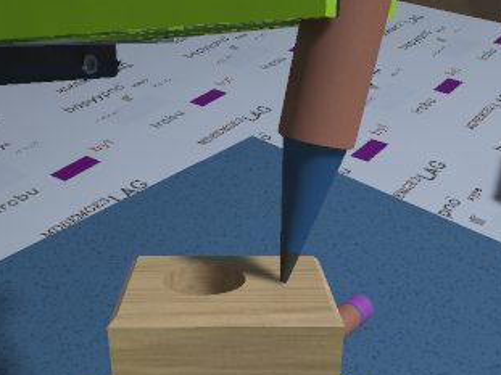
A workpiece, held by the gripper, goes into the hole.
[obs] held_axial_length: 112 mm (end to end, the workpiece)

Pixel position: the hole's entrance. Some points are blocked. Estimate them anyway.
x=204, y=279
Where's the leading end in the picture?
x=283, y=281
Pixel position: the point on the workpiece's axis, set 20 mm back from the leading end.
x=305, y=184
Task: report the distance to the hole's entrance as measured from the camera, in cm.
13.2 cm
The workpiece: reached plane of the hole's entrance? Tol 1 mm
yes
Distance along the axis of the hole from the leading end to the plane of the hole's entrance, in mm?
0.3 mm
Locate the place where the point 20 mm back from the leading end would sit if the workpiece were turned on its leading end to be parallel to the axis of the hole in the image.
x=287, y=183
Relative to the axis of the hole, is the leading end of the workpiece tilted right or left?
left
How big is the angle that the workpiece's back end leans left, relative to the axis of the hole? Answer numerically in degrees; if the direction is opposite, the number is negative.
-10
